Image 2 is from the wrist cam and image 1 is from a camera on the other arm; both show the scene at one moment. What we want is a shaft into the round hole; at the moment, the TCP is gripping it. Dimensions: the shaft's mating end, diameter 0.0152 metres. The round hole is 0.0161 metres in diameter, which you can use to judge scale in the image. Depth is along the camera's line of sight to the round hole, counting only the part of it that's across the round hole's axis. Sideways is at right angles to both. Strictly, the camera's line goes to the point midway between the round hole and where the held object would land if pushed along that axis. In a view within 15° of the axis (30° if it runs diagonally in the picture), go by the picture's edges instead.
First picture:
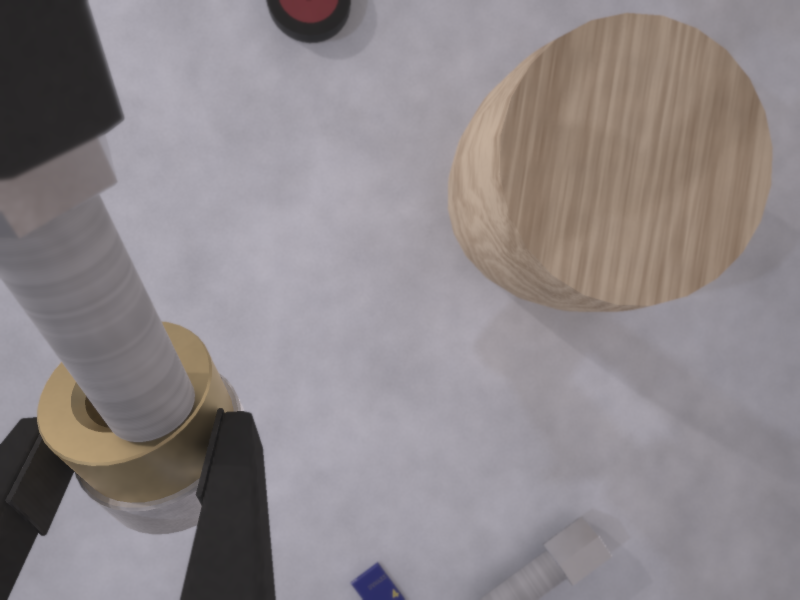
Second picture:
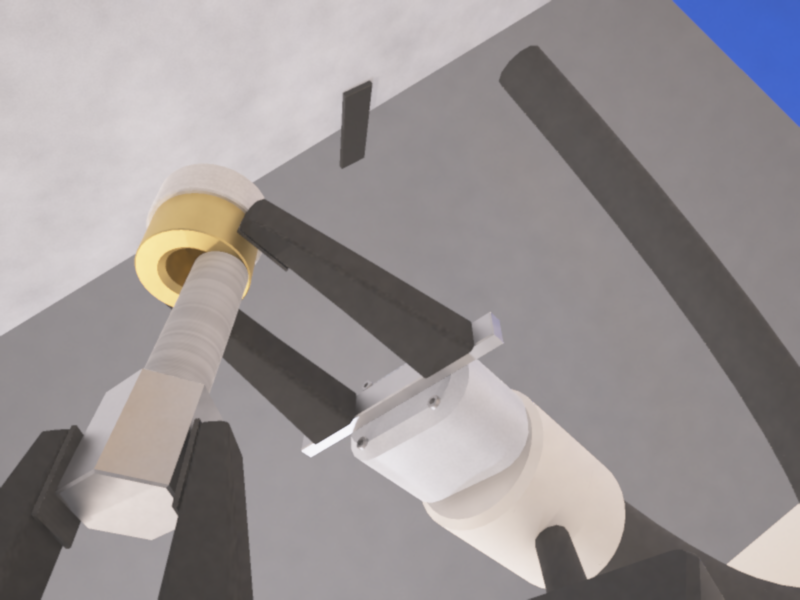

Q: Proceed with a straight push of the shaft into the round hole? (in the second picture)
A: No. Swing the shaft's tail end 4° to the right, pivoting on its tip. Move the shaft 7.0 mm to the left and 4.1 mm further from the camera. Then slide it straight in.
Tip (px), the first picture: (152, 404)
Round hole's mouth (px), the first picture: (126, 385)
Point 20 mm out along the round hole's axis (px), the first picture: (77, 318)
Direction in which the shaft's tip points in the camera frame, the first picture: [0.03, 0.70, 0.71]
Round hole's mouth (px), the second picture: (193, 274)
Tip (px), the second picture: (221, 273)
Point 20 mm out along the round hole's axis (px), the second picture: (176, 325)
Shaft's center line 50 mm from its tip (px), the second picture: (163, 416)
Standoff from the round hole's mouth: 0.7 mm
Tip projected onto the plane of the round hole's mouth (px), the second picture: (221, 271)
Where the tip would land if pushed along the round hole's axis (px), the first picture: (153, 406)

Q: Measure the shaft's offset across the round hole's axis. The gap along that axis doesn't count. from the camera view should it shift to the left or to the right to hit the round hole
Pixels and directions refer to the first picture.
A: to the left

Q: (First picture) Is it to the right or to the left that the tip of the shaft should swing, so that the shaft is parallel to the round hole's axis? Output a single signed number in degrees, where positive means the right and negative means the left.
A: 3

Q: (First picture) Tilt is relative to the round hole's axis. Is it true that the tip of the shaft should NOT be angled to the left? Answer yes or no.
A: yes
